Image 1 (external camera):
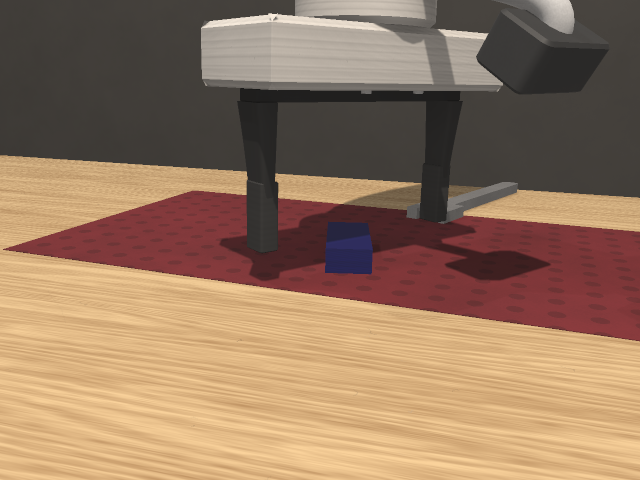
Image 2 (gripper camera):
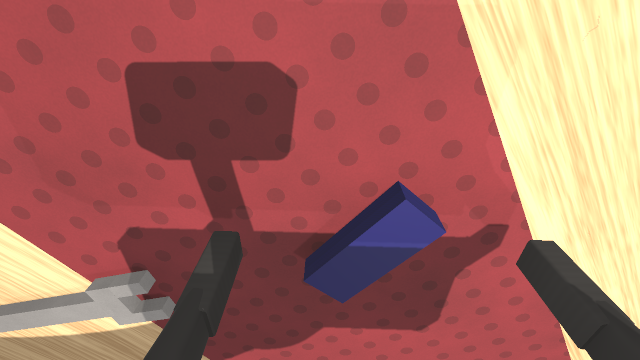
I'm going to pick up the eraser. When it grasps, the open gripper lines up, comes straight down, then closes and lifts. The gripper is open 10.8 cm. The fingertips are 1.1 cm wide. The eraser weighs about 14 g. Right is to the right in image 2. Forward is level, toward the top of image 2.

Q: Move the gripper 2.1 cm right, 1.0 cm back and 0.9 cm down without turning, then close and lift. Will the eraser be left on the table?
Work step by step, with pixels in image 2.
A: Open fingertips: (299, 245) and (549, 253)
Their height above the table: 0.7 cm
Way in: clear.
The fingers overlap it by 0.6 cm from their tips.
Width at the pads: 2.8 cm
Once gripped, the pads press on it about 5° from head-on.
Weight: about 14 g
Center of mass: (368, 247), 0.0 cm horizontally from the middle of where it's gripped
The pads can hold that.
Answer: No
